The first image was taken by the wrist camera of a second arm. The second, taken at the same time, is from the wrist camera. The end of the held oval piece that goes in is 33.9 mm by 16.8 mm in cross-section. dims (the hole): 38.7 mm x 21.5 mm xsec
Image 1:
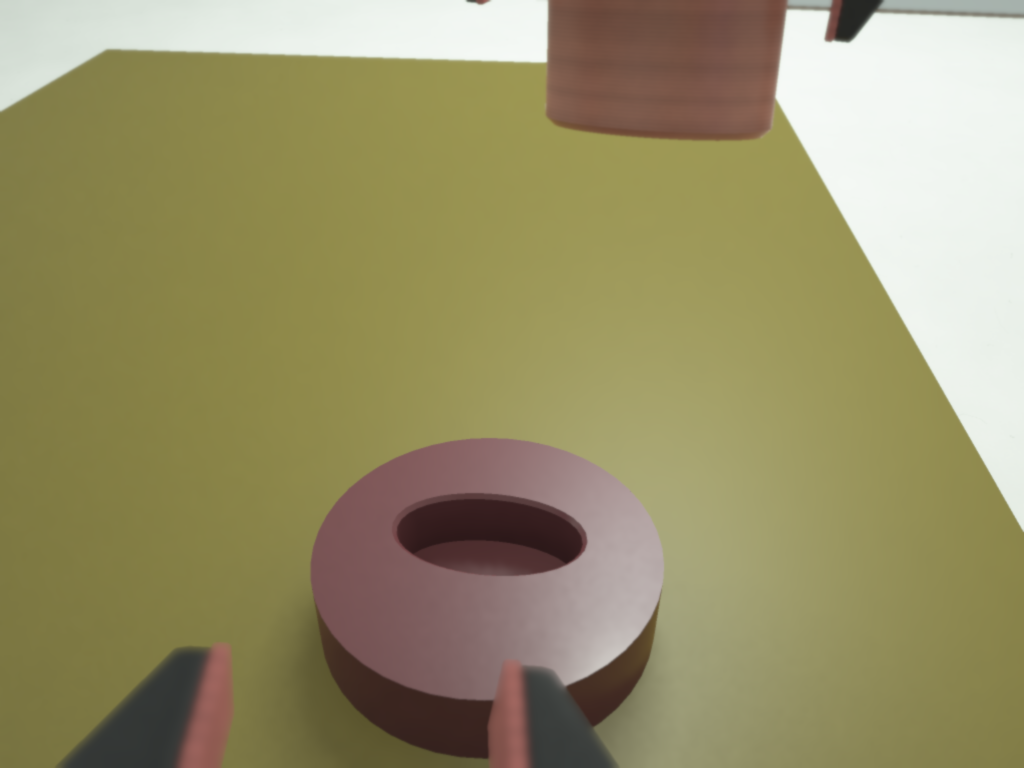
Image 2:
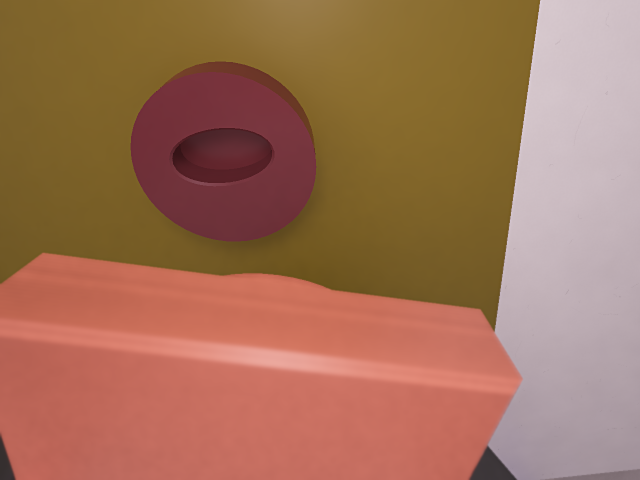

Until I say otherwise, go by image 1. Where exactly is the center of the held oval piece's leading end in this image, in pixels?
[653, 129]

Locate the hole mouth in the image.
[489, 532]

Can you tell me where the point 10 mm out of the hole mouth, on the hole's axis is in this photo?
[488, 496]

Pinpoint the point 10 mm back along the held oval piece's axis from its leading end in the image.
[658, 57]

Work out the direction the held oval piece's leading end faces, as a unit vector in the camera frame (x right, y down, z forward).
[0.00, 0.90, 0.44]

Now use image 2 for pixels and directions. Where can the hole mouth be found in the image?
[222, 158]

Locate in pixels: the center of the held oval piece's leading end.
[274, 307]

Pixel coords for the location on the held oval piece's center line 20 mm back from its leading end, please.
[260, 387]

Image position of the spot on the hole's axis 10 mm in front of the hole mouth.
[217, 169]

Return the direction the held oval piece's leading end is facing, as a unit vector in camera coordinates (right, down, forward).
[0.00, -0.45, 0.89]

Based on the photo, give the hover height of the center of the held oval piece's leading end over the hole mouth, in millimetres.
84.7

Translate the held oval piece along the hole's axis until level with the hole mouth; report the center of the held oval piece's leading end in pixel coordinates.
[285, 144]

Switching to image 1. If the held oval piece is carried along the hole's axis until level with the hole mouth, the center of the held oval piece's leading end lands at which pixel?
[610, 537]

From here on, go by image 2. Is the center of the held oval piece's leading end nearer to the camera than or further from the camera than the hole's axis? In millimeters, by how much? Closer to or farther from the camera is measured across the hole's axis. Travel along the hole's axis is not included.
12.2 mm nearer

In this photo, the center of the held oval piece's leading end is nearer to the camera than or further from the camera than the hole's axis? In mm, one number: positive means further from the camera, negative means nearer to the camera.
-12.2

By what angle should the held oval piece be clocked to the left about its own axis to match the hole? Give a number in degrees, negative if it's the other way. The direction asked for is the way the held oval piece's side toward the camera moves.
+16.0

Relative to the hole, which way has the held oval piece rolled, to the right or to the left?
Right

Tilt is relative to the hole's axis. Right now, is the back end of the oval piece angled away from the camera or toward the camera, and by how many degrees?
Toward the camera, 7.8 degrees

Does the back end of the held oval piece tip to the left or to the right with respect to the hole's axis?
Left

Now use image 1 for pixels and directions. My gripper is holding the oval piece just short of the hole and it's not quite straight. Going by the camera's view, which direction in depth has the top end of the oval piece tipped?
Away from the camera
